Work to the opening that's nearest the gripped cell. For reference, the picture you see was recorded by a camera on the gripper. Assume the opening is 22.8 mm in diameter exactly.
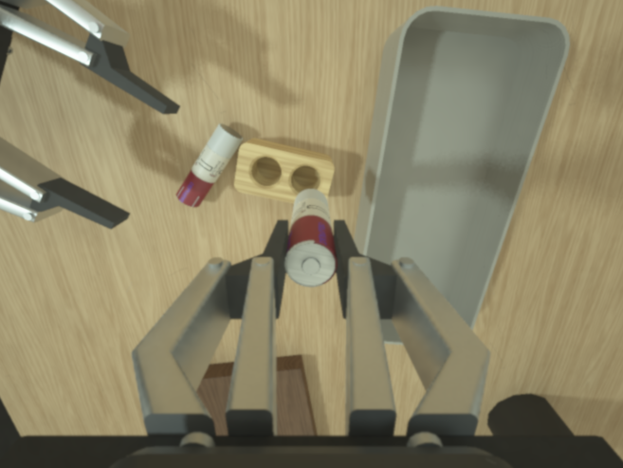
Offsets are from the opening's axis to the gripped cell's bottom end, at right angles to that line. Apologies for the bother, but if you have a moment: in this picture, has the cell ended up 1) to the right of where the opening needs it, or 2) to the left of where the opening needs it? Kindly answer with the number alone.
1
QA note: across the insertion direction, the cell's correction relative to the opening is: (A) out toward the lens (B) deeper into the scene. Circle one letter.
A
